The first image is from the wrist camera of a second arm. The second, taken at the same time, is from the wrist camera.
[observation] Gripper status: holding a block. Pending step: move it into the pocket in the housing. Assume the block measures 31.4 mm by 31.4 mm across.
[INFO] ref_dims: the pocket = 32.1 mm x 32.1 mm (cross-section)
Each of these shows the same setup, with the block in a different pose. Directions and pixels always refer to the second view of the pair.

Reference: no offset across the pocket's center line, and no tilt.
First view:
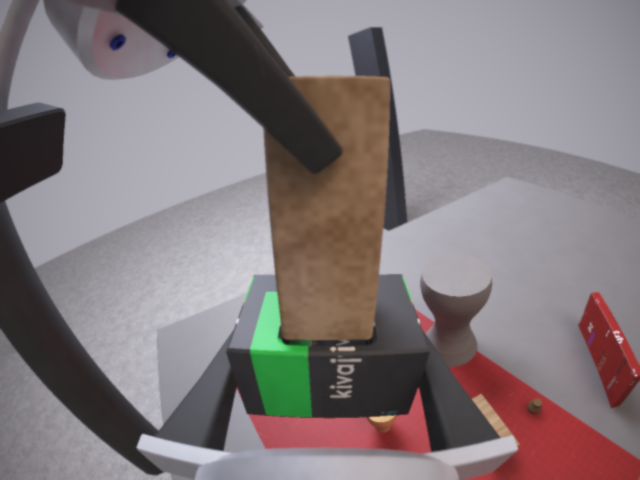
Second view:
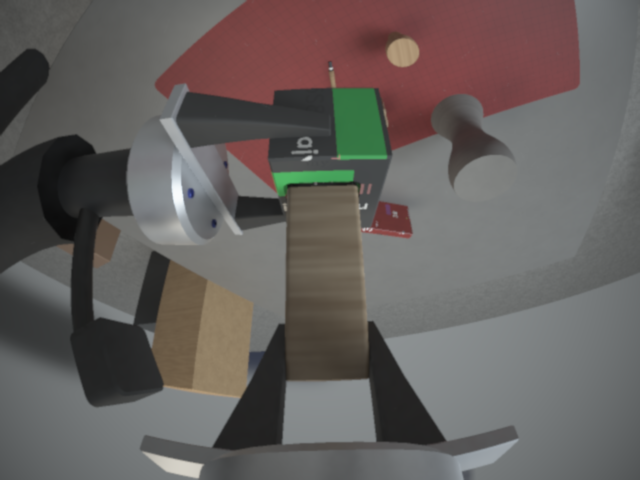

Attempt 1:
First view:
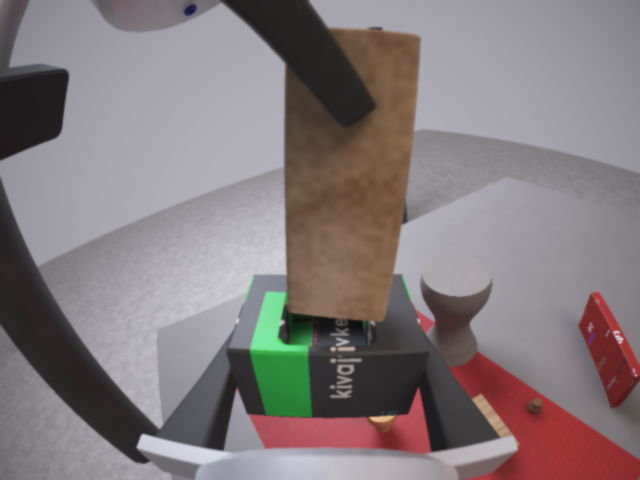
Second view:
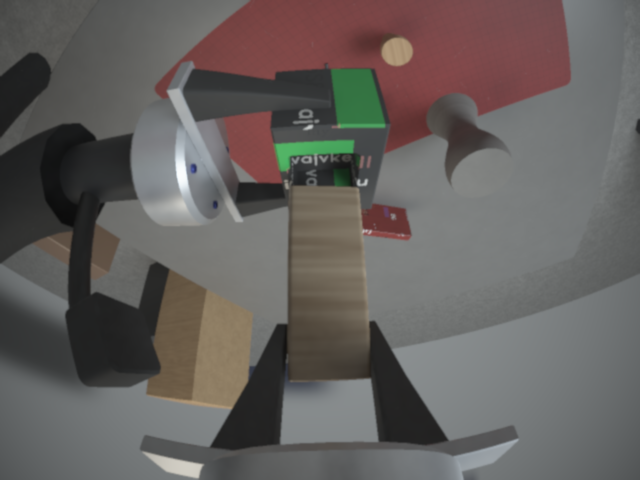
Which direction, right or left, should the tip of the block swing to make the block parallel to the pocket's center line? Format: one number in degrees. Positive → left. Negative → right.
1
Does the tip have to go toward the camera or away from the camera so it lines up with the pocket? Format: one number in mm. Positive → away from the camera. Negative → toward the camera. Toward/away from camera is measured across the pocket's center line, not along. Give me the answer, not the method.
-4

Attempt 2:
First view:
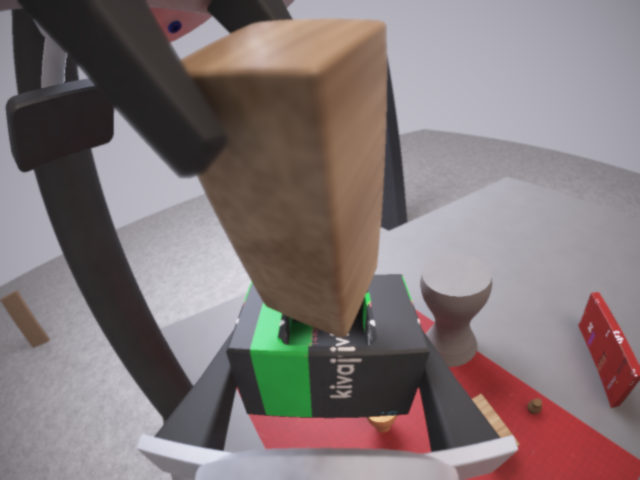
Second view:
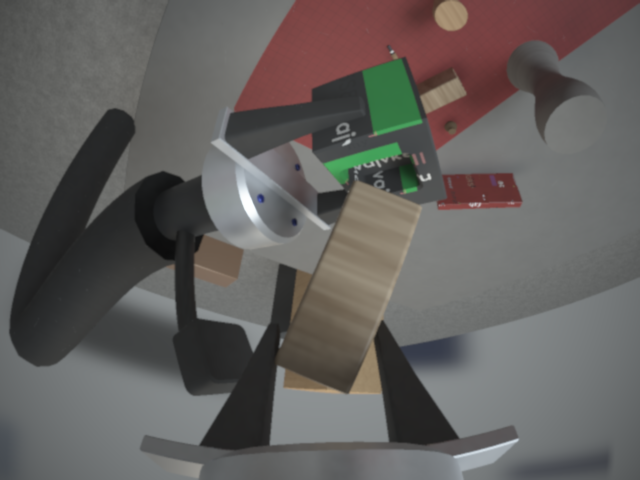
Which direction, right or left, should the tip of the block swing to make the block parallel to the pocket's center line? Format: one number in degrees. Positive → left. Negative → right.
26
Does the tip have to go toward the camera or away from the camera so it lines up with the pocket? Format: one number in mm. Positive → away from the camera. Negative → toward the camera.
1

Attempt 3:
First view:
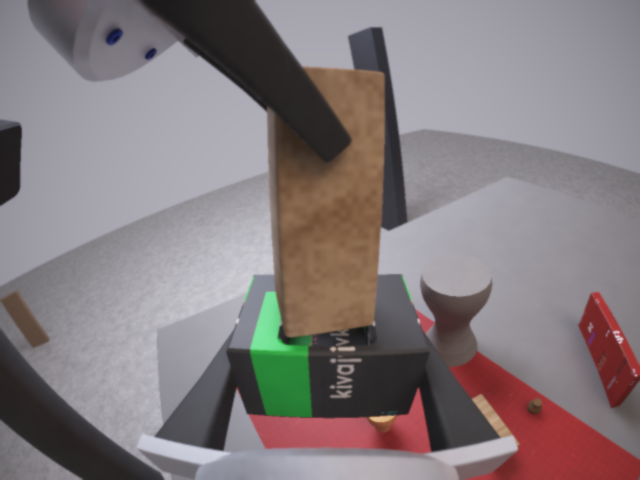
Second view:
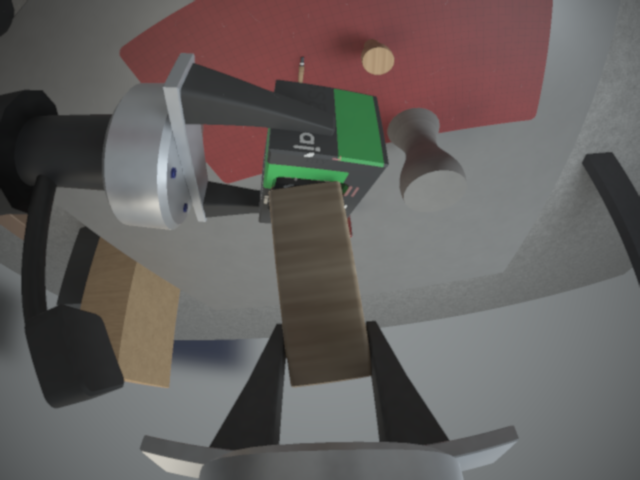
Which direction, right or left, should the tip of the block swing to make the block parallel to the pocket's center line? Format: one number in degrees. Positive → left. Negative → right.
-7
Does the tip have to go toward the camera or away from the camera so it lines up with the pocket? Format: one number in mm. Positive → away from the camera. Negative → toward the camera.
2
